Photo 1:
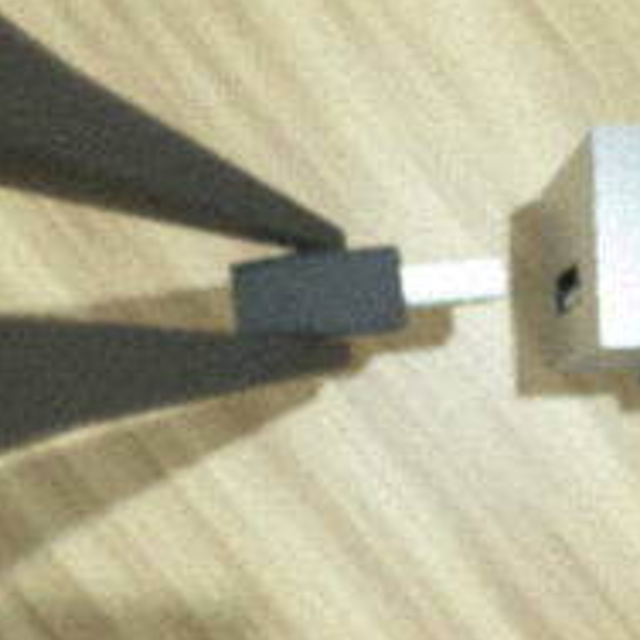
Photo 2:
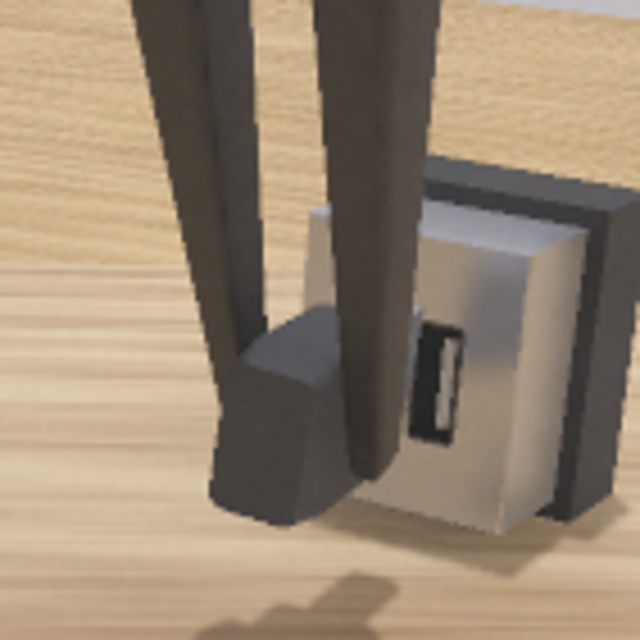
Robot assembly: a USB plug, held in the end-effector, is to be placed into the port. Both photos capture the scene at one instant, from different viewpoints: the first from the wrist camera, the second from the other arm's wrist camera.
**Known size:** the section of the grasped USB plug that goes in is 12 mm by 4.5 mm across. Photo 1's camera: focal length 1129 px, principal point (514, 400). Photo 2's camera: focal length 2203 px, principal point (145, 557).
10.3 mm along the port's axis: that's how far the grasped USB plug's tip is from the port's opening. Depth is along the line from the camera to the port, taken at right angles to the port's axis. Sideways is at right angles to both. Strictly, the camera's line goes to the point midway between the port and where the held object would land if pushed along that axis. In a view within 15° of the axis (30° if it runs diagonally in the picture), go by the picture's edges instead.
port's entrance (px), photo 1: (567, 289)
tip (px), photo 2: (394, 357)
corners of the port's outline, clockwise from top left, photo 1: (556, 279), (577, 261), (579, 299), (558, 314)
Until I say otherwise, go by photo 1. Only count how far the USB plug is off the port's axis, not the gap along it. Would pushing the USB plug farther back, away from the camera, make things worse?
No
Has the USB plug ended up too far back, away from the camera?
No
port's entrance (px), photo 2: (434, 383)
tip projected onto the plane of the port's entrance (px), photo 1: (576, 280)
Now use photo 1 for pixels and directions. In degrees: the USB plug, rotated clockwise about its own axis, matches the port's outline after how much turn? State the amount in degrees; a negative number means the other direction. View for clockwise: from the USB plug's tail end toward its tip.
-5.3
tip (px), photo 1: (496, 281)
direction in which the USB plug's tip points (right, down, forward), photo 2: [0.47, -0.32, 0.82]
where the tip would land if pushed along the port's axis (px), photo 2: (438, 336)
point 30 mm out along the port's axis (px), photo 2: (297, 456)
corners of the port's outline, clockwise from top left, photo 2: (420, 322), (461, 331), (449, 444), (408, 434)
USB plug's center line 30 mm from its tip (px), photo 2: (267, 441)
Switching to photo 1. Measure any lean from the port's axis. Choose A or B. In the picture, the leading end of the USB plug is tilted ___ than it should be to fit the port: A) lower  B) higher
B
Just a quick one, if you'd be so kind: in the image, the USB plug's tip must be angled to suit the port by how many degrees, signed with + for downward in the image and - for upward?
+4.5°
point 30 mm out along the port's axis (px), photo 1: (333, 292)
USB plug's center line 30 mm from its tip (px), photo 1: (248, 304)
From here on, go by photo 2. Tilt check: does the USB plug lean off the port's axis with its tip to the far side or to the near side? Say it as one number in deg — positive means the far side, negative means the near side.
3.0
